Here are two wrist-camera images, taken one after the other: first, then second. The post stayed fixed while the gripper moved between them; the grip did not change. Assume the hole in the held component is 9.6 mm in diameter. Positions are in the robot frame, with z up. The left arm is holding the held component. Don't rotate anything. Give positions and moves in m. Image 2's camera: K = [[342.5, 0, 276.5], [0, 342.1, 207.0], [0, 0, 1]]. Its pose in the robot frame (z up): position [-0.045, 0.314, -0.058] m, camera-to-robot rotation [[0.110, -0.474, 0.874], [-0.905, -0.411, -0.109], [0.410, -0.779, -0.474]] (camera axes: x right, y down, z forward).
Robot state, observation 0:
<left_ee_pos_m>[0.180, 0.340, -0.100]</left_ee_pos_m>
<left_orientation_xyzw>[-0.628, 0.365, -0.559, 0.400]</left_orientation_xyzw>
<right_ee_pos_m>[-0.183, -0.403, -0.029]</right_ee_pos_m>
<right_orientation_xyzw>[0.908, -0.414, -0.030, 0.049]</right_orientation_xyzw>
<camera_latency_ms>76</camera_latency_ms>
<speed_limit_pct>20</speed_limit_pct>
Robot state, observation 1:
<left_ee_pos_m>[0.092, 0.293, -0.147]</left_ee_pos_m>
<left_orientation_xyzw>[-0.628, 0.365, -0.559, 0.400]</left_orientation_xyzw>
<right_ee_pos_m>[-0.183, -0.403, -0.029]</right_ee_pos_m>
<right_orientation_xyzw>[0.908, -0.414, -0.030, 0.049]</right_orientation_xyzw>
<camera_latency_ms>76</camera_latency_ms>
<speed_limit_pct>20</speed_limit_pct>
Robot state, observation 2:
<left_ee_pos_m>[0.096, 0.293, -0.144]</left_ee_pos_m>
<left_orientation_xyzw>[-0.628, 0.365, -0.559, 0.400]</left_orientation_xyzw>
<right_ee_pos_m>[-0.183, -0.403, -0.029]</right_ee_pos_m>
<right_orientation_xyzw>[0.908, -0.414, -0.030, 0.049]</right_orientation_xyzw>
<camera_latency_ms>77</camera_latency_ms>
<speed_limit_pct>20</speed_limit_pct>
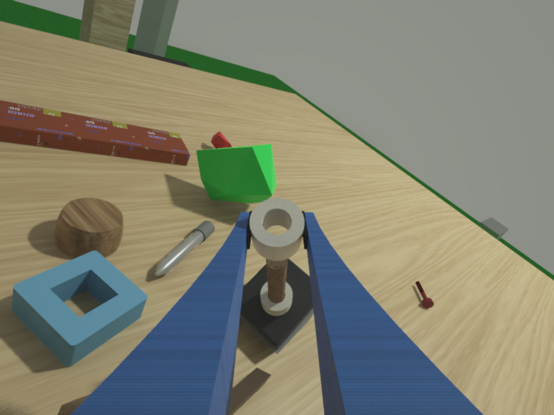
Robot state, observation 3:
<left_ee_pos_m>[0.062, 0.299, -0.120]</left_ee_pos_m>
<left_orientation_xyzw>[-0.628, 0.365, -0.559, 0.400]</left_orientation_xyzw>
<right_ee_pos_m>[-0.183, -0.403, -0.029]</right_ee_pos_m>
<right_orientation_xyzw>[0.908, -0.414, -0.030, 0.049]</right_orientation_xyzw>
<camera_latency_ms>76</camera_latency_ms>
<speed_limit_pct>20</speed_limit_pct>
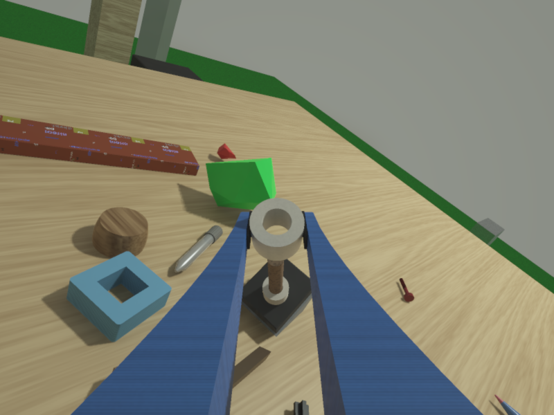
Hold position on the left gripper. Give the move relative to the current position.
[0.000, 0.000, 0.000]

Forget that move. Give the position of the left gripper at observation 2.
[0.096, 0.293, -0.144]
